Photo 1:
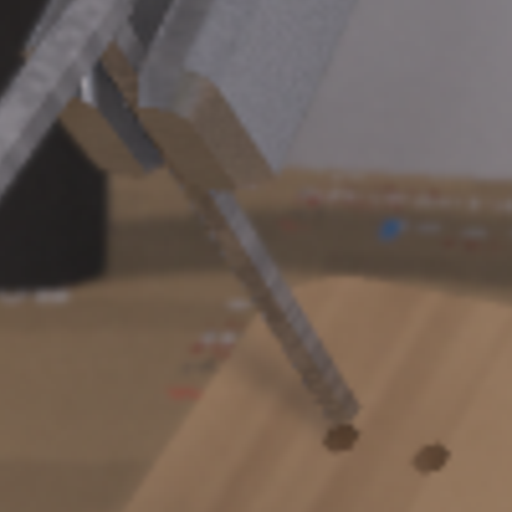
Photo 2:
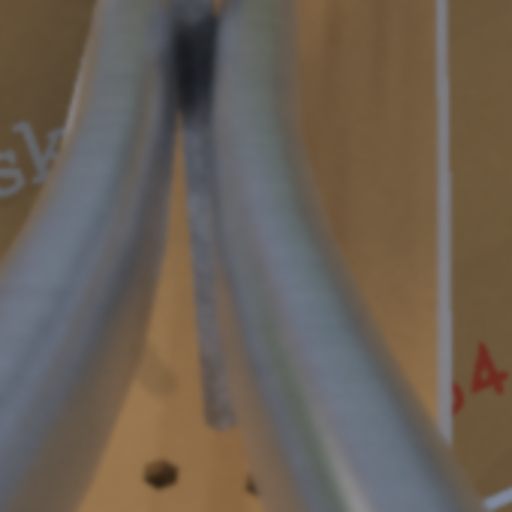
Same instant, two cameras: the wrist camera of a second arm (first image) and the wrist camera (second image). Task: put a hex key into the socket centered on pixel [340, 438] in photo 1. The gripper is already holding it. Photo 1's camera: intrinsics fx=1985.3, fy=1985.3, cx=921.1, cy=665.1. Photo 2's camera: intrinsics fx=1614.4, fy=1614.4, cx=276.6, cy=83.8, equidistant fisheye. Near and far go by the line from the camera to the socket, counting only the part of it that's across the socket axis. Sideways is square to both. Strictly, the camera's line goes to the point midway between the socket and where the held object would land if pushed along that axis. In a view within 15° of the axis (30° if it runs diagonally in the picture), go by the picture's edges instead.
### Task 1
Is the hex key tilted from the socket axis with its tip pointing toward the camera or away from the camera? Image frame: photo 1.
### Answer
away
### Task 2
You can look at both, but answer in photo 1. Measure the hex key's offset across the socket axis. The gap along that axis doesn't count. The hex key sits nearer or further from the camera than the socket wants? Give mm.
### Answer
Nearer, 3.8 mm.
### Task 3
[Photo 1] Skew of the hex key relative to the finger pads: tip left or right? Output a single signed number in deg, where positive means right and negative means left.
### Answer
-2
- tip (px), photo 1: (343, 411)
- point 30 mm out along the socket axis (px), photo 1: (189, 170)
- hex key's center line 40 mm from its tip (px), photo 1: (123, 58)
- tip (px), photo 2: (221, 420)
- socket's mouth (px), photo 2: (263, 483)
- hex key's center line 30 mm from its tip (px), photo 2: (201, 122)
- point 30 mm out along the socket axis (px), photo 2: (278, 237)
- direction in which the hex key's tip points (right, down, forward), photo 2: [0.03, 0.82, 0.57]
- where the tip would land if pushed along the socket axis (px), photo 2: (220, 464)
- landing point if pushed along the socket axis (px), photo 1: (370, 461)
